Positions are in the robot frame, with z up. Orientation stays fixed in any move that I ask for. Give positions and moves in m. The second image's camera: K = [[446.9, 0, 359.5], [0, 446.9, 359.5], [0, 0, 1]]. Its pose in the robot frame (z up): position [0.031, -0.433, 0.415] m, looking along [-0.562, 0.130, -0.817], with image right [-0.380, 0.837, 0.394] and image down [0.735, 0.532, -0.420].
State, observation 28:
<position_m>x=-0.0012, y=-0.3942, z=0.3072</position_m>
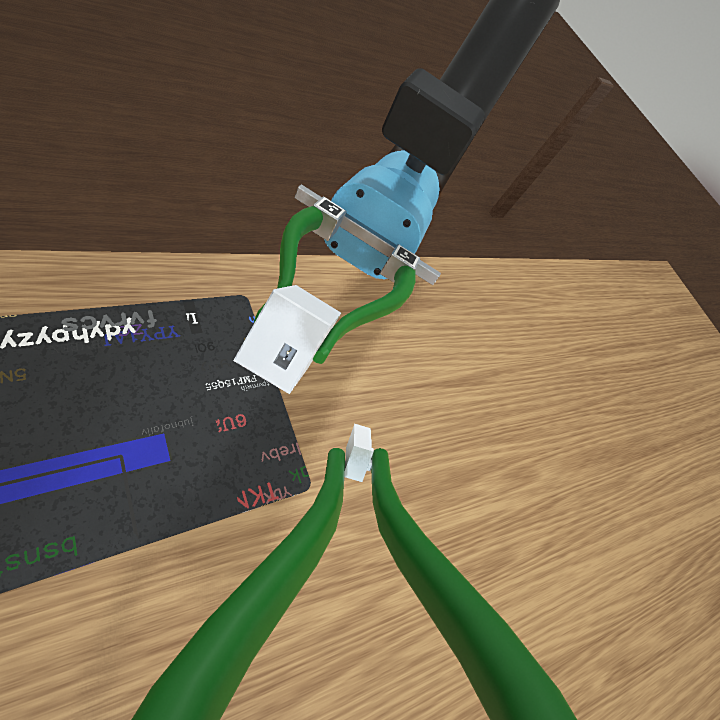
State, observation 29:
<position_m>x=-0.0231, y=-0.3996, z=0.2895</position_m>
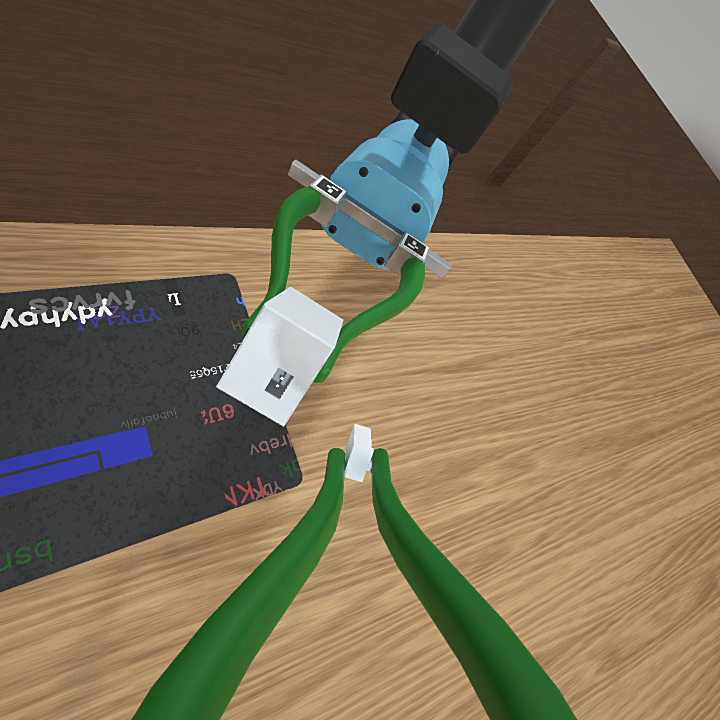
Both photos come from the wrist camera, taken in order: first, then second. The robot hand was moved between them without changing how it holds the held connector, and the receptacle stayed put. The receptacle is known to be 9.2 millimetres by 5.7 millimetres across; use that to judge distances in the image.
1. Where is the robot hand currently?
x=-0.0231, y=-0.3996, z=0.2895
